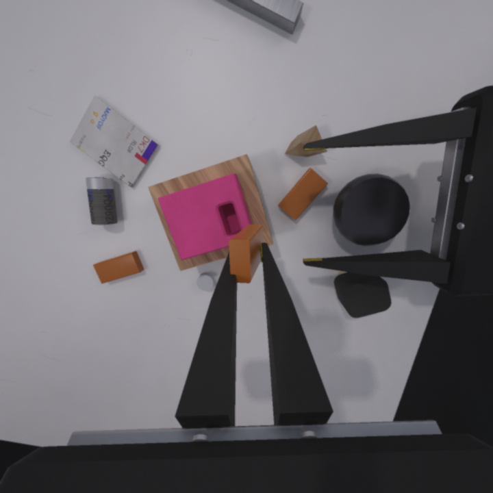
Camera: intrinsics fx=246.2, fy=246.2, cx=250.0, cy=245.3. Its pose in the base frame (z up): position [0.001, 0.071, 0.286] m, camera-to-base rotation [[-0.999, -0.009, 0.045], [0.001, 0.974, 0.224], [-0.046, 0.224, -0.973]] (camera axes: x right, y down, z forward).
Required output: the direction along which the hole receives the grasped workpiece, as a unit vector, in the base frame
[0.00, 0.00, -1.00]
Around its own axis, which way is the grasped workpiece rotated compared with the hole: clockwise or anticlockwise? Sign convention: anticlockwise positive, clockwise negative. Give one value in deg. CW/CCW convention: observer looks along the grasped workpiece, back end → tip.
-16
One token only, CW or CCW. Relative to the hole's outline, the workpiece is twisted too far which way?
CW
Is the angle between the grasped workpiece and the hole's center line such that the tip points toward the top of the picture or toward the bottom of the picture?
up
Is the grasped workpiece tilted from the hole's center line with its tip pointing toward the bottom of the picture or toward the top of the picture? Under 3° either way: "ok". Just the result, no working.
ok
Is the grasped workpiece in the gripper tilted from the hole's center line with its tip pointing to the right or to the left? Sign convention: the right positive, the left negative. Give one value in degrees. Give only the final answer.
8
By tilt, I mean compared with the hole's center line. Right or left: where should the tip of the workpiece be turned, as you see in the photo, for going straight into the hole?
left
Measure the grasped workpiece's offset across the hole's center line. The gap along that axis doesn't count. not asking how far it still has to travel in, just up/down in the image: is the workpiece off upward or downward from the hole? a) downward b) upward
a
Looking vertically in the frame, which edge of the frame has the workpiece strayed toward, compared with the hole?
The bottom edge
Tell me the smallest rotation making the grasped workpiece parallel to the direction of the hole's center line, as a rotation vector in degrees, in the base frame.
[2, -8, 0]
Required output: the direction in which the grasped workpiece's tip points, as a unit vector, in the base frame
[-0.15, -0.03, -0.99]
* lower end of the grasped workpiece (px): (255, 241)
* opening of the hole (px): (229, 219)
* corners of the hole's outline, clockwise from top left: (216, 206), (232, 202), (241, 232), (226, 237)
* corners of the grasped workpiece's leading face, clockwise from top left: (247, 224), (263, 224), (263, 257), (248, 256)
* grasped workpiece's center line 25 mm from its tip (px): (249, 249)
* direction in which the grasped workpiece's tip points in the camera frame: [0.19, -0.25, 0.95]
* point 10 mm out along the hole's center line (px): (228, 221)
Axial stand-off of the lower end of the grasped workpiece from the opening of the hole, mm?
Can't tell exactly when looking along the axis: probably 21 to 44 mm. A look from the side would help.
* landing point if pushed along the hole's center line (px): (256, 234)
